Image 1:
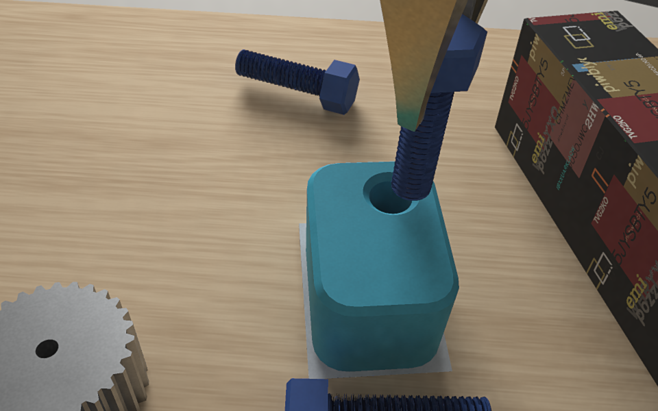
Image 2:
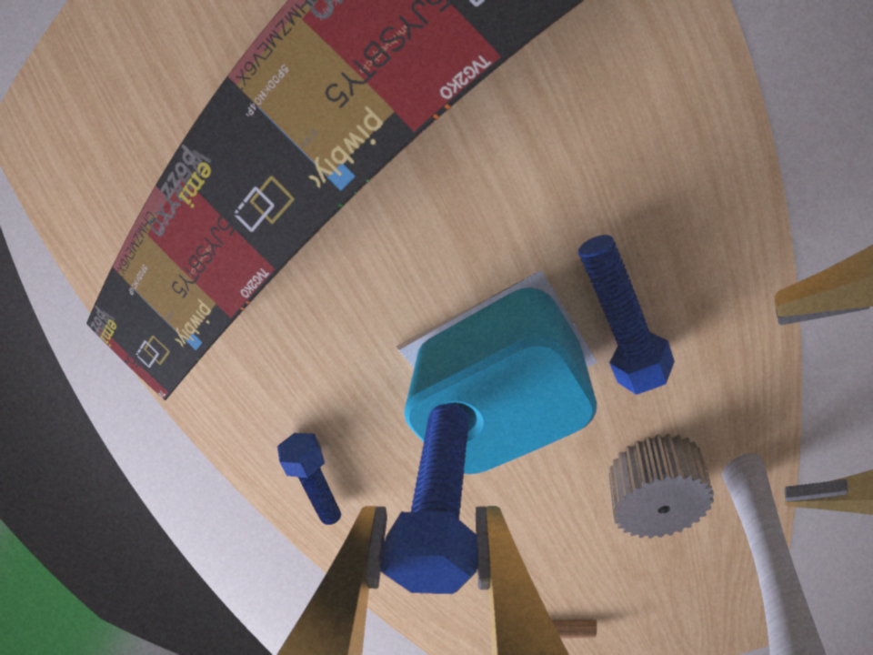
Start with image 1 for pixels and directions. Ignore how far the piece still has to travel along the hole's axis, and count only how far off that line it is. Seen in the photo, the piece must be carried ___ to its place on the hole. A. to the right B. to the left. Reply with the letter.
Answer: B
